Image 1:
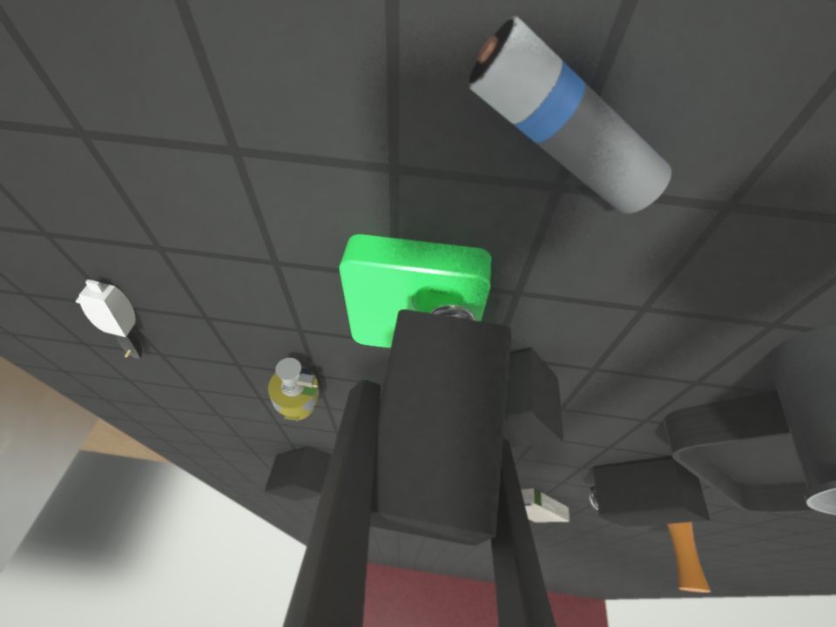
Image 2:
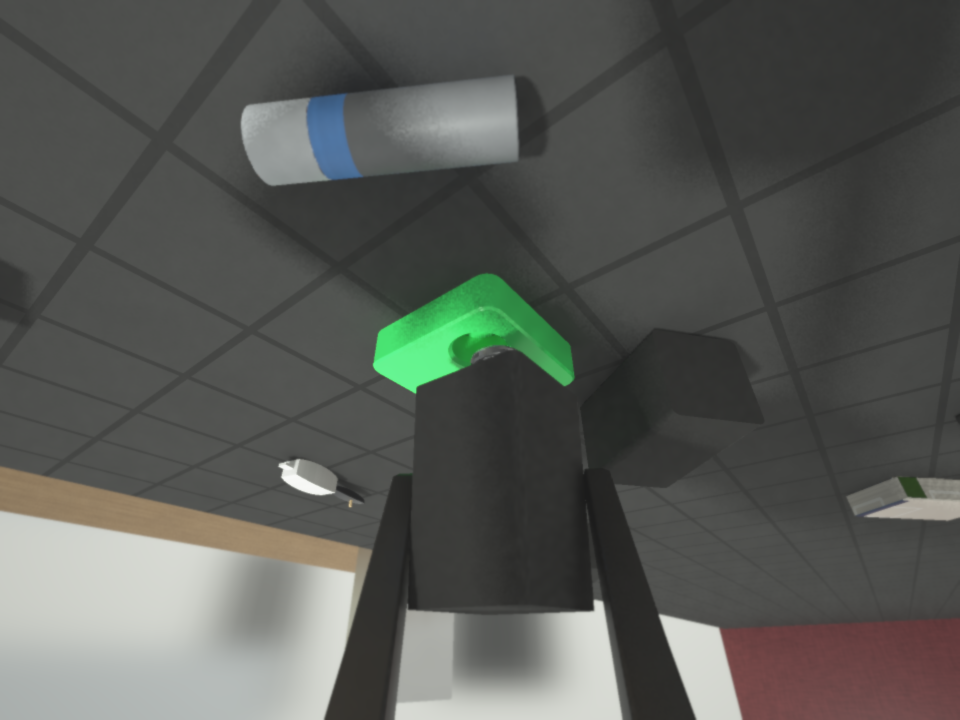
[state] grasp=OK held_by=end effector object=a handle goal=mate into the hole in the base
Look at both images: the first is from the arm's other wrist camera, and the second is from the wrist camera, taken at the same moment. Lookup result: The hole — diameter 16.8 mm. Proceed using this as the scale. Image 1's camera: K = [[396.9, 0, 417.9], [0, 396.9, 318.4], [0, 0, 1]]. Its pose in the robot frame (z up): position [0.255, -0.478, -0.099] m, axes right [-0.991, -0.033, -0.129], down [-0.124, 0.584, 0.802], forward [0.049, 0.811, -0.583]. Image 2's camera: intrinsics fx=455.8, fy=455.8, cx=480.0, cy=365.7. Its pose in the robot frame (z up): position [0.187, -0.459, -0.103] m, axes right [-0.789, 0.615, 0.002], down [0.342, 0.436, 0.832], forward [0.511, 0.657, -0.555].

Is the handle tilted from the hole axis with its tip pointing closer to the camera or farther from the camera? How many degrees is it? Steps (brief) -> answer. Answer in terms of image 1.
If it were straight, the handle would be seen about 53° from end-on
It's seen about 56° from end-on
Its back end leans 56 - 53 = 3° farther from the camera, so its tip points closer to the camera
So: 3° closer
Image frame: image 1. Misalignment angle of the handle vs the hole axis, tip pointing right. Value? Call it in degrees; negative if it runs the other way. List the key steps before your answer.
Tip at (452, 317)
50 mm back along its center line: (431, 467)
If it were straight, that would be at (437, 467)
The difference has a component of 6.2 px left
At about 3.74 px/mm, that's 6.2 / 3.74 = 1.7 mm
Its back end leans asin(1.7 / 50) = 2° that way, so its tip points right
So: 2
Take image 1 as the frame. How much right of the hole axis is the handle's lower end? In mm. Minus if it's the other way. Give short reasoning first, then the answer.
Tip at (452, 317), hole at (438, 303)
Gap along the axis ≈ 3.9 mm
Pushed straight in, it lands at (453, 307)
Its miss has a component of 15.3 px right
Scale that way ≈ 2.91 px/mm
Offset = 15.3 / 2.91 = 5.3 mm
So: 5.3
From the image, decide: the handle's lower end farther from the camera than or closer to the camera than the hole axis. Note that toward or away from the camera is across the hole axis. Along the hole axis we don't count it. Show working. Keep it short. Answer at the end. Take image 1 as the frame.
Image 1: tip at (452, 317), hole at (438, 303)
Image 2: tip at (497, 358), hole at (479, 351)
Let g be the gap along the axis, d the offset away from image 1's camera, and s the offset to the right in image 1
s ≈ 5.3 mm
In image 1 it looks 4.1 mm out along the axis: 0.78 g + 0.62 d - 0.02 s = 4.1
In image 2 it looks 5.2 mm across the axis (right is positive): 0.63 d + 0.78 s = 5.2
Solving: g = 4.0 mm, d = 1.7 mm
So: Farther
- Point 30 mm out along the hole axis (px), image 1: (428, 381)
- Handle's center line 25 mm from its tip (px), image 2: (499, 438)
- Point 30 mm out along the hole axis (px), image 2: (479, 443)
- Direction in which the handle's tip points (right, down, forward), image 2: [0.00, -0.86, 0.51]
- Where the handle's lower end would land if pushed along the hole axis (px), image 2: (497, 347)
